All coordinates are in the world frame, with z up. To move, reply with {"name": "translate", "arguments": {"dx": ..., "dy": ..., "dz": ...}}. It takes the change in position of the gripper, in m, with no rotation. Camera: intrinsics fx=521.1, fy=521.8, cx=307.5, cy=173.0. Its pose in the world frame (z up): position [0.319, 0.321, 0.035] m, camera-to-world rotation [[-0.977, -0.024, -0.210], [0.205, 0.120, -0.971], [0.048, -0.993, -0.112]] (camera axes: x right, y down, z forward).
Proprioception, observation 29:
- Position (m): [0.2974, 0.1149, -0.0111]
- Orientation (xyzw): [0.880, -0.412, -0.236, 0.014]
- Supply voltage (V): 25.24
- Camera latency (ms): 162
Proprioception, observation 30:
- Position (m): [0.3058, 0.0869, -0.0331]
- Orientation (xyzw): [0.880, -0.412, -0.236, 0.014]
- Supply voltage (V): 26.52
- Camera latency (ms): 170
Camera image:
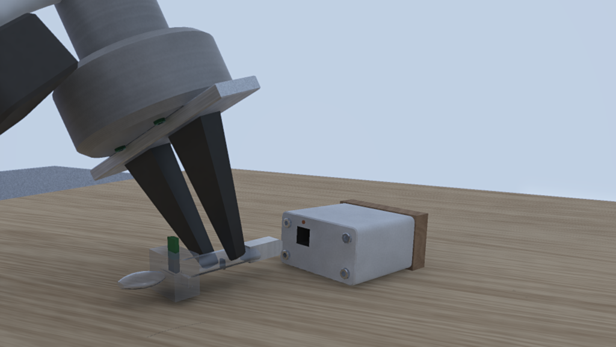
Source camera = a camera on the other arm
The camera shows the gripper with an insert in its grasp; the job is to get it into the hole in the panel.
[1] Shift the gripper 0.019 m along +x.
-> {"name": "translate", "arguments": {"dx": 0.0190, "dy": 0.0000, "dz": 0.0000}}
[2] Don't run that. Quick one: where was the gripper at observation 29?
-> [0.2974, 0.1149, -0.0111]
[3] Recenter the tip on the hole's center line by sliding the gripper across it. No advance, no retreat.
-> {"name": "translate", "arguments": {"dx": -0.0037, "dy": 0.0054, "dz": 0.0040}}
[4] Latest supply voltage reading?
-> 26.52 V
